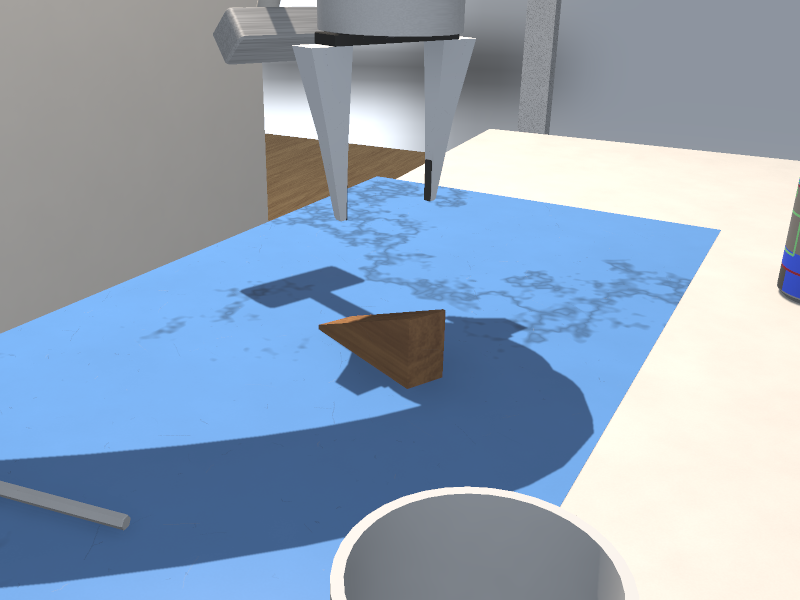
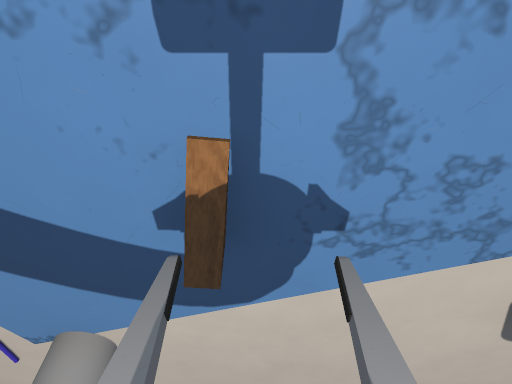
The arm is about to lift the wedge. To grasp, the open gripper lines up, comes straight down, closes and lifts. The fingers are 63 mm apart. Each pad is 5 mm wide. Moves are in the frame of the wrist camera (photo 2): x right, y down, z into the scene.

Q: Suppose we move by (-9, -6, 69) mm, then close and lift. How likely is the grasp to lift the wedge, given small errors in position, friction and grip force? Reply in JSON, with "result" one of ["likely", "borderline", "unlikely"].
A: {"result": "unlikely"}
